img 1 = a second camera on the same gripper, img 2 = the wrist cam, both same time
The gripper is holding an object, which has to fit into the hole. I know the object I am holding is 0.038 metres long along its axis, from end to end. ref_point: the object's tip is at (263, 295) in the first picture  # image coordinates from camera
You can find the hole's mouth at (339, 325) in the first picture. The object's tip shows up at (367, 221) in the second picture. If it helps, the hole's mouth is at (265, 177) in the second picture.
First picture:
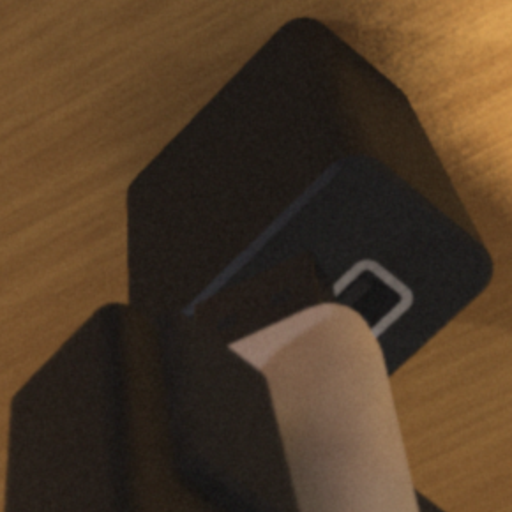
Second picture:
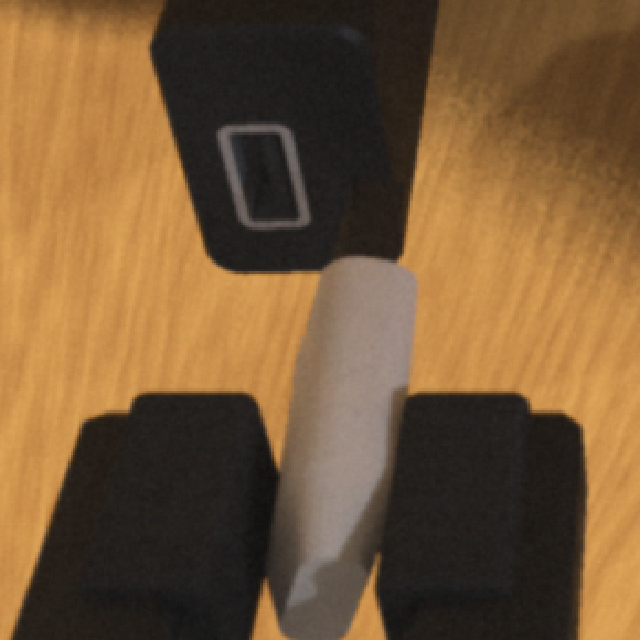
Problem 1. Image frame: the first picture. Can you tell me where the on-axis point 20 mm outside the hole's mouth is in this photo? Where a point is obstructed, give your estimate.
(379, 463)
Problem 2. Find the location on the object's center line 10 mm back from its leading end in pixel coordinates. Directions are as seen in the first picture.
(269, 359)
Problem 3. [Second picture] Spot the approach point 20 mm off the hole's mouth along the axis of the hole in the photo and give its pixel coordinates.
(224, 350)
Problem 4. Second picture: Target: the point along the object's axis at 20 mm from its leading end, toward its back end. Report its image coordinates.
(346, 399)
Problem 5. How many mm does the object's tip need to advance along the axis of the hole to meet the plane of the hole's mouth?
6 mm
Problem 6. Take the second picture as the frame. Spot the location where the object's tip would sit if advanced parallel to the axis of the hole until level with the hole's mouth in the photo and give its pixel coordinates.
(375, 173)
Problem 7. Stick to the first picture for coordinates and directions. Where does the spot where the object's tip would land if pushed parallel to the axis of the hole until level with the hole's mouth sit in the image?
(256, 261)
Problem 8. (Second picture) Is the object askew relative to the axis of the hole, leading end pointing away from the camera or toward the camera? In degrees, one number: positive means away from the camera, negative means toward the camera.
3
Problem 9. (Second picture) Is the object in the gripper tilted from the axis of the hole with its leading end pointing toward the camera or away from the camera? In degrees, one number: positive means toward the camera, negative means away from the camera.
-3
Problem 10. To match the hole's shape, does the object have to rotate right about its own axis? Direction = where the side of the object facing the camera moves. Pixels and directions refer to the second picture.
no
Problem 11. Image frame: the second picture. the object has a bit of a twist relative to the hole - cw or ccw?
cw
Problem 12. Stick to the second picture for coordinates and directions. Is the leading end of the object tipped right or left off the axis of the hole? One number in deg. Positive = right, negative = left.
-2
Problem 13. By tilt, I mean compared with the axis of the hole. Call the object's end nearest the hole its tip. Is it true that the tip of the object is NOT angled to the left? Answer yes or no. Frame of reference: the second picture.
no
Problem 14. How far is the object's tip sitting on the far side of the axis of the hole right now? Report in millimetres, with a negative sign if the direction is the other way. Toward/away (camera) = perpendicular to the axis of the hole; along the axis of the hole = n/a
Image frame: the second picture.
-3
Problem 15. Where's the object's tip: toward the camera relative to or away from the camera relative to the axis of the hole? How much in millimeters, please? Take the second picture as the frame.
3 mm toward
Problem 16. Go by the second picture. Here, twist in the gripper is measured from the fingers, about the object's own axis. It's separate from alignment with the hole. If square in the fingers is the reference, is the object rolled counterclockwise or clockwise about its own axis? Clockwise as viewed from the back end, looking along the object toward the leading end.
clockwise
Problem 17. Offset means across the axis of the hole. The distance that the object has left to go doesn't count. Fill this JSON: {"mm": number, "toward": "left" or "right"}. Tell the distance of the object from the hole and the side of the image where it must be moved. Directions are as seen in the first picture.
{"mm": 6, "toward": "right"}
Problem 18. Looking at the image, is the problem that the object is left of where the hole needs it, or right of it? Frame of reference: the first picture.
It's left of it.
